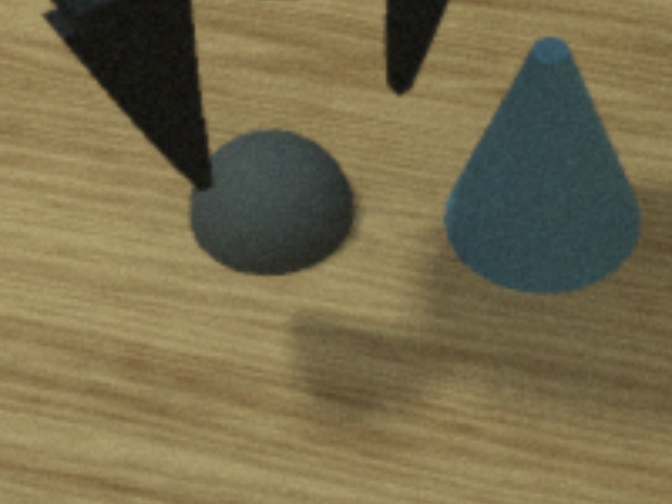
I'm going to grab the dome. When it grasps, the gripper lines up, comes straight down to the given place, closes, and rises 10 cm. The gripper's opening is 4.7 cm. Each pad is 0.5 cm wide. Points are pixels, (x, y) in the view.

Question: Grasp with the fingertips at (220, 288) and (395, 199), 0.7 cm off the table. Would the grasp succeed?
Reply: No
